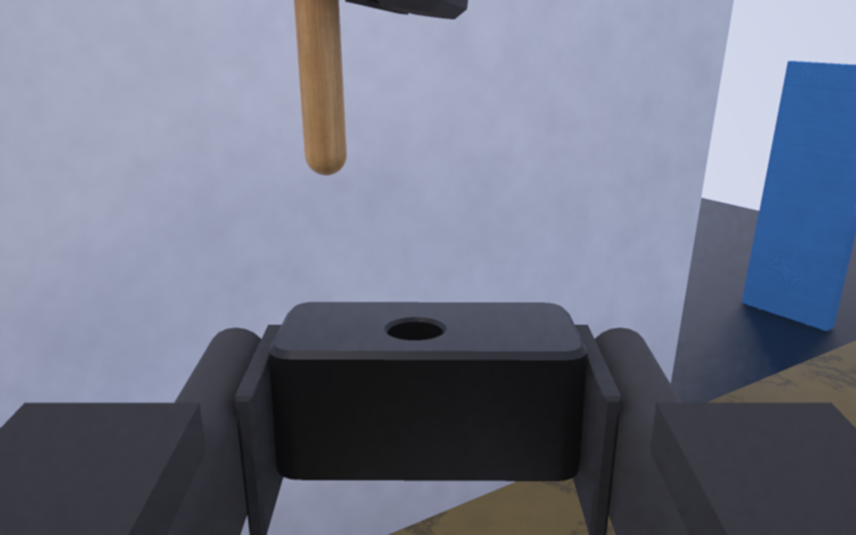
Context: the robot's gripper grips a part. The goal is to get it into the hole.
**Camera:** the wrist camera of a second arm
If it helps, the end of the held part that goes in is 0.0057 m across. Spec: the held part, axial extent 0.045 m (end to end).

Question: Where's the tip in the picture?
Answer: [327, 175]
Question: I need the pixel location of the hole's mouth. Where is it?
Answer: [415, 328]
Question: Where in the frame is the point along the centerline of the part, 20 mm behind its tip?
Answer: [317, 19]
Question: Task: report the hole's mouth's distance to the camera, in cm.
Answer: 10.2 cm
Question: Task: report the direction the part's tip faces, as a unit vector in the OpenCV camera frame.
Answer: [0.02, 0.96, 0.29]
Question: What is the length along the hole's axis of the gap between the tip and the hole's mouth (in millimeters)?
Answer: 20.5 mm
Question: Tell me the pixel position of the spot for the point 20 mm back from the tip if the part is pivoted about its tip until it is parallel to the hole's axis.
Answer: [320, 19]
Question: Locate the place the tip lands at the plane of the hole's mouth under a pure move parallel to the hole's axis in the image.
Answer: [332, 316]
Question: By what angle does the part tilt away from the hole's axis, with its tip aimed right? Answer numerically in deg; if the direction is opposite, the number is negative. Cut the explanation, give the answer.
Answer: 1.1
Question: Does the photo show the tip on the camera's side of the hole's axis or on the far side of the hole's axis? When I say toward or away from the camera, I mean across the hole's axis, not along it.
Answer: Far side
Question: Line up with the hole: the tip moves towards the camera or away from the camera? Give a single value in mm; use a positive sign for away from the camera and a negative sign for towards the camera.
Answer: -5.6
